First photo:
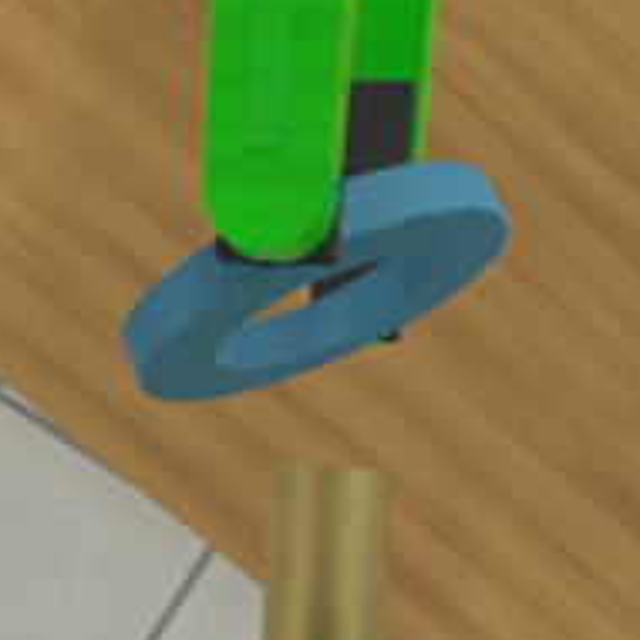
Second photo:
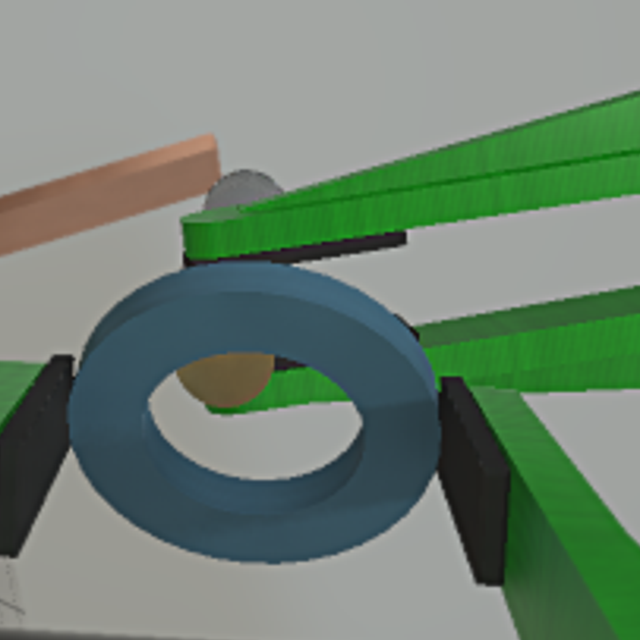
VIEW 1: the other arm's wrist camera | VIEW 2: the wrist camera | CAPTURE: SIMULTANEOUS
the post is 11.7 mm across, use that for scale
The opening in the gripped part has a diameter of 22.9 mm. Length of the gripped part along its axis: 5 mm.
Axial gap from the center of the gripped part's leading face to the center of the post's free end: 0.0146 m
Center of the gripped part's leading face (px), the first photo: (326, 314)
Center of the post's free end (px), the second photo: (224, 358)
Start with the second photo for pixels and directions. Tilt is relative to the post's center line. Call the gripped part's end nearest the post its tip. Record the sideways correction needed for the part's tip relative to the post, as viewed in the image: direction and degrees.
Left, 3°
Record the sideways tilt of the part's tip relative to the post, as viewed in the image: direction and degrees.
Right, 3°
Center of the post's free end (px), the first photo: (332, 470)
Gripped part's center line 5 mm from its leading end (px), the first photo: (306, 268)
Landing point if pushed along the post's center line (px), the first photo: (317, 467)
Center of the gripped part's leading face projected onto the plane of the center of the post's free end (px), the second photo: (257, 366)
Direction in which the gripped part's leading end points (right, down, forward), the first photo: [0.39, 0.89, -0.25]
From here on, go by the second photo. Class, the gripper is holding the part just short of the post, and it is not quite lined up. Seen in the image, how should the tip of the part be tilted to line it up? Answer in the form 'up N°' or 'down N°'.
down 27°
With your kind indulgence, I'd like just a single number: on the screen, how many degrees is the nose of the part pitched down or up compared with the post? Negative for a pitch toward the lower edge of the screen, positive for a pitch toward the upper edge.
+27°
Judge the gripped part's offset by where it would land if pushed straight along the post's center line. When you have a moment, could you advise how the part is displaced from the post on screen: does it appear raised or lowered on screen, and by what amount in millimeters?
Lowered, 1.0 mm
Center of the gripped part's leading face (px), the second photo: (256, 402)
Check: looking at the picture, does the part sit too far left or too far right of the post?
Too far right
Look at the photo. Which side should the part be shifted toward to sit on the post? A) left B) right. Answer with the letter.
A
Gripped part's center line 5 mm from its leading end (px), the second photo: (252, 437)
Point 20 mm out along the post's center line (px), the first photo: (344, 267)
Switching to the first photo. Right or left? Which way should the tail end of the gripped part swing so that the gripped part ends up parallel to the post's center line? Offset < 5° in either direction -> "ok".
Right
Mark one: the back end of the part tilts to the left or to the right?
left
